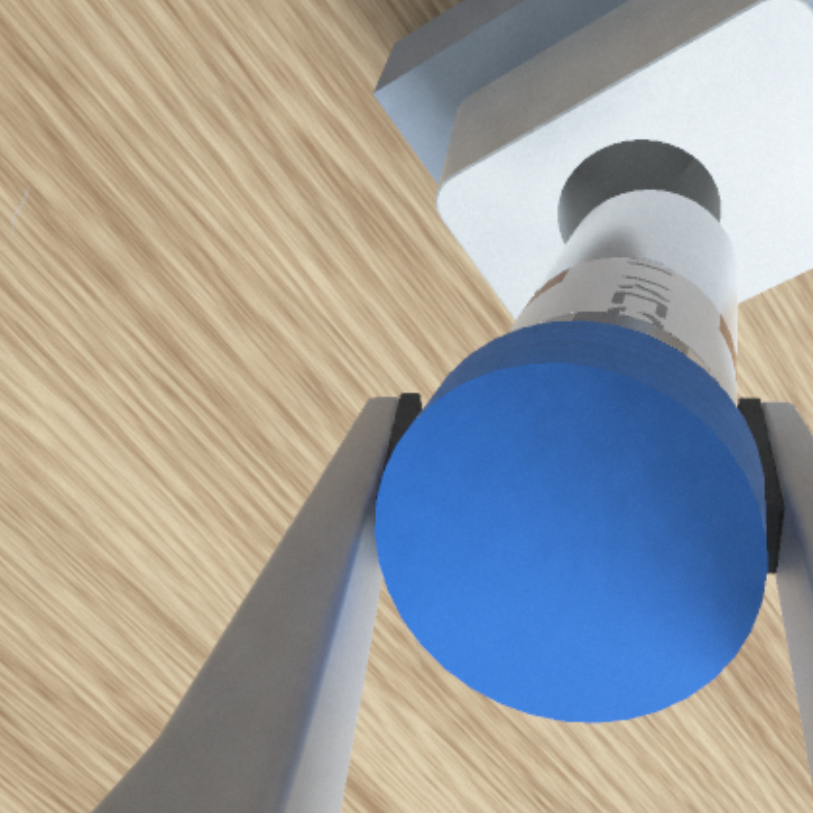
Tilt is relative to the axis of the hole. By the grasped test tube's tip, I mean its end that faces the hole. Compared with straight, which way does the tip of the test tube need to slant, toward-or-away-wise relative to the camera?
Toward the camera
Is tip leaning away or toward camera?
away
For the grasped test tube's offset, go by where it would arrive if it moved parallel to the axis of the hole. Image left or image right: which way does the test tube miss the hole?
Image right
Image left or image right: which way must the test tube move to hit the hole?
Image left
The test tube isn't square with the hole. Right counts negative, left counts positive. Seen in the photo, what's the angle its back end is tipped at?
6°
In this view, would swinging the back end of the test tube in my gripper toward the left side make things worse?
Yes
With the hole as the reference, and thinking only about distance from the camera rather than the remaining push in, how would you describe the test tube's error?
Closer to the camera than the target
